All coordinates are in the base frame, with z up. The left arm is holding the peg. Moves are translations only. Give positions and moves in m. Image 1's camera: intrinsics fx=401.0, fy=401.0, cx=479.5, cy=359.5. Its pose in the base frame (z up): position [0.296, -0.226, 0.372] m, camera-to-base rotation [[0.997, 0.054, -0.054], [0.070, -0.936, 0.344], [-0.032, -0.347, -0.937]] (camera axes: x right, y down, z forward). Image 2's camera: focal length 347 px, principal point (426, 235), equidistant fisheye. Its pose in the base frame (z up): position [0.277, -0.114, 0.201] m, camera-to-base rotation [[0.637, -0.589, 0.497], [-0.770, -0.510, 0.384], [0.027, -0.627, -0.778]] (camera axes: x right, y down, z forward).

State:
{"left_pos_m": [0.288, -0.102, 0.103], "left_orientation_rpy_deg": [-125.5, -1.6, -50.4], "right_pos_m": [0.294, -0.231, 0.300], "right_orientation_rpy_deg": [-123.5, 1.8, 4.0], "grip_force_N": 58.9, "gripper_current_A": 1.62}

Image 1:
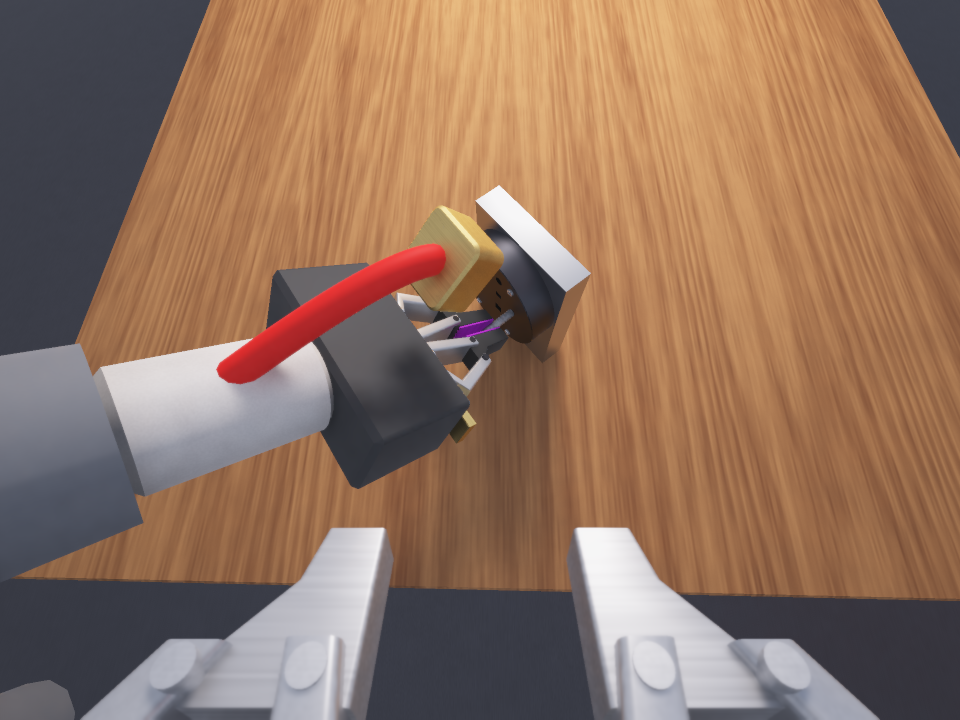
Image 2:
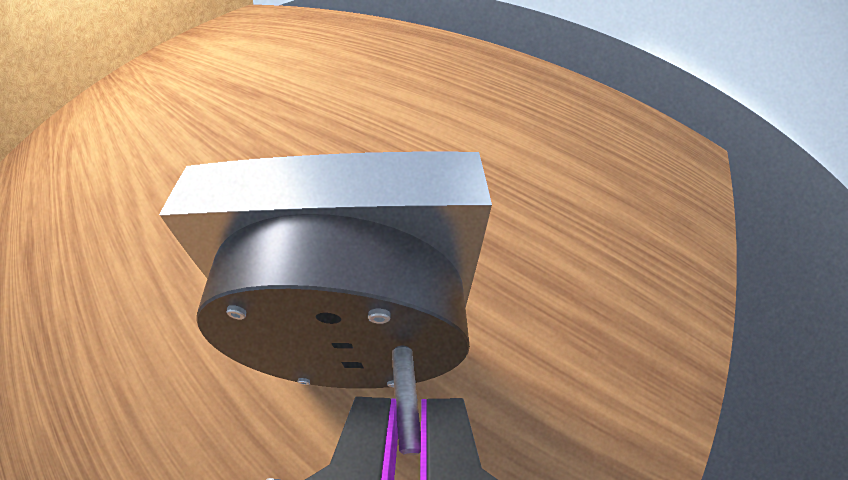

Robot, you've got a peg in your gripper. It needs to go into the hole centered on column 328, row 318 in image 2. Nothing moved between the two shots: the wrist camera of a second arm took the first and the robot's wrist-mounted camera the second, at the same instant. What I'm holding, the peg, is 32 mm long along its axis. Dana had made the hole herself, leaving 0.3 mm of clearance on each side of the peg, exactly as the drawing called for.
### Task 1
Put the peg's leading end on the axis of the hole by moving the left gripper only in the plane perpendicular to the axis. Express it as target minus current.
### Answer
[-0.012, 0.014, 0.018]
